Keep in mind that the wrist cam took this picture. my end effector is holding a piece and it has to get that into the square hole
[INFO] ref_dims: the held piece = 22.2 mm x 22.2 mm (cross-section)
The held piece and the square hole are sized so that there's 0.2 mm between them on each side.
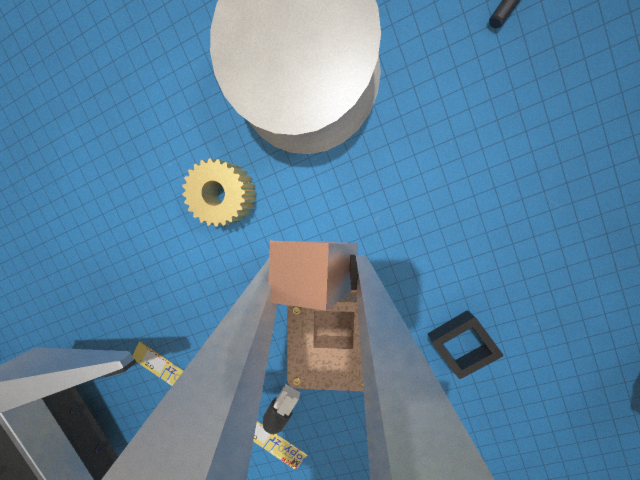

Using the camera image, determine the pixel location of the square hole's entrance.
(333, 330)
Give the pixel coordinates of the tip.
(336, 263)
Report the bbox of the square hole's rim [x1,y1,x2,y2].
[313, 310, 354, 349]
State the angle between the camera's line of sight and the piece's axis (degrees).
17
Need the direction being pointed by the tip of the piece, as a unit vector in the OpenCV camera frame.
[0.35, 0.01, 0.94]
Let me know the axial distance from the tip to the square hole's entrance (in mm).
7.0
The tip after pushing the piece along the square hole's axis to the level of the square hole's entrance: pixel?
(335, 260)
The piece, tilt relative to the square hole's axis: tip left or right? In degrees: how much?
18° right
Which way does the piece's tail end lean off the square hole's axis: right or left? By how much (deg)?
18° left
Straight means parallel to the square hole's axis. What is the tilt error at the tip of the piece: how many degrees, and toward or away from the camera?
11° away from the camera
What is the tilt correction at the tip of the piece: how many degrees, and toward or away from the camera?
11° toward the camera
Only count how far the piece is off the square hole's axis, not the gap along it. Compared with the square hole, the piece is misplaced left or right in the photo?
Right
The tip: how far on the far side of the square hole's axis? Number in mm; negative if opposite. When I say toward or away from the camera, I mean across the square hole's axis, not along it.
-40.5
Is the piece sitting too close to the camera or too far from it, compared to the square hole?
Too close
